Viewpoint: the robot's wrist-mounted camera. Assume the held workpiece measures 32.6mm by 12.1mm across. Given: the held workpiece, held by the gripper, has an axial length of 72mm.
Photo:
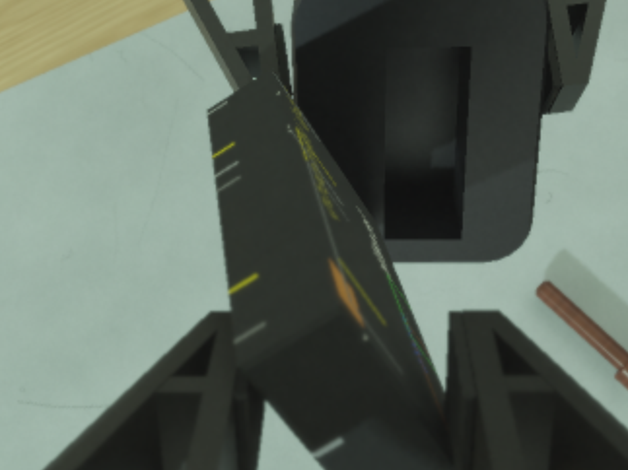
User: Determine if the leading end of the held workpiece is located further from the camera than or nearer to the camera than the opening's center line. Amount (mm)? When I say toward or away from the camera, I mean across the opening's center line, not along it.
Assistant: Further, 2 mm
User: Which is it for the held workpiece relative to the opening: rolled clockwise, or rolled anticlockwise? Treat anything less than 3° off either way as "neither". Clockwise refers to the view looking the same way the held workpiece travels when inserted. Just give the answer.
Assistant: Anticlockwise
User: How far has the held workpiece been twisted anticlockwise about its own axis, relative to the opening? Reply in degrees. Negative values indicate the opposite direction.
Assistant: +30
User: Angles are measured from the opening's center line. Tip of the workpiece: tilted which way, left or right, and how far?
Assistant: 9° to the left
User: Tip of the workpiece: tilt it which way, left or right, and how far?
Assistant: 9° to the right
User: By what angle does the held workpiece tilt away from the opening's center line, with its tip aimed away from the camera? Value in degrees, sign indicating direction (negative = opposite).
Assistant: 0
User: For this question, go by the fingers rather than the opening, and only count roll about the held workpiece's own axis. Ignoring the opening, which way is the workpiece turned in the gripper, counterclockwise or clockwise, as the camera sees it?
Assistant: It's turned counterclockwise in the gripper.
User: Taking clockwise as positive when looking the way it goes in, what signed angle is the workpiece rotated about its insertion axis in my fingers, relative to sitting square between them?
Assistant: -30°
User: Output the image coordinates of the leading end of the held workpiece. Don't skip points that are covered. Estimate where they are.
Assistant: (294, 167)
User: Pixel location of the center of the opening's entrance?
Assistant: (425, 148)
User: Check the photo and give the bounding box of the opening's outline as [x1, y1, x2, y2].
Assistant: [383, 46, 471, 239]
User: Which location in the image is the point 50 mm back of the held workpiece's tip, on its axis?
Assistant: (341, 332)
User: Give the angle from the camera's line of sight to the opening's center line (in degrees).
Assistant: 23°
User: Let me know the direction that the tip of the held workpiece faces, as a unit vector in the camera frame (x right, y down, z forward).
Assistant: [-0.14, -0.48, 0.86]
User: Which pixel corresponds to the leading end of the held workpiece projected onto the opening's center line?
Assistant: (426, 153)
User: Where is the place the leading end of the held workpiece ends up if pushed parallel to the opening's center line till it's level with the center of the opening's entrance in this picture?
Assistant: (295, 162)
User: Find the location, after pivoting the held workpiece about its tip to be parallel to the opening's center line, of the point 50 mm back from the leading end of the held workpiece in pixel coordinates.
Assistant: (275, 336)
